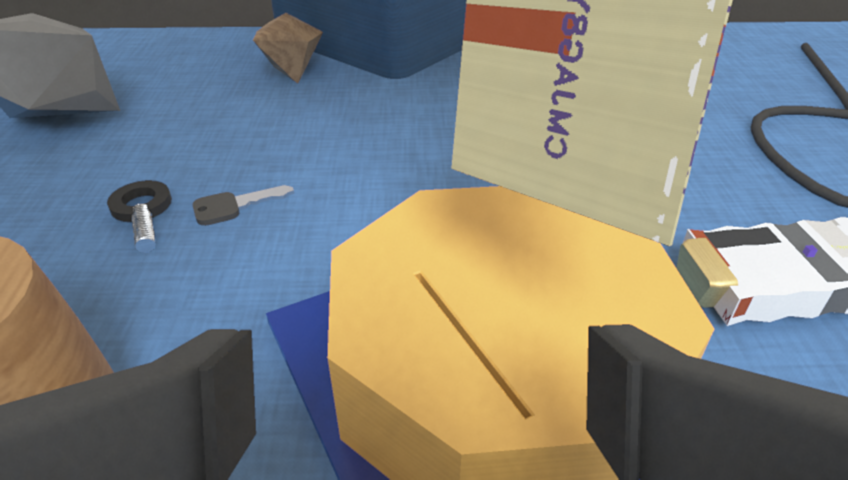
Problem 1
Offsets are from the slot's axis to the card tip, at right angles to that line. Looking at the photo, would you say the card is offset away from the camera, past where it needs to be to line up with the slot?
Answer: No
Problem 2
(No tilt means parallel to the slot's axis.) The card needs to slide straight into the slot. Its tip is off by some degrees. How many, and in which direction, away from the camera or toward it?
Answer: 17.5 degrees, toward the camera.
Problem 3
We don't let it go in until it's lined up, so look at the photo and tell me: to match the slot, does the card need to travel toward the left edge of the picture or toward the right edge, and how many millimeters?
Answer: Toward the left edge, 14 mm
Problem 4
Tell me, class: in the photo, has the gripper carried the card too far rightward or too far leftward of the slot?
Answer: It has carried it too far rightward.
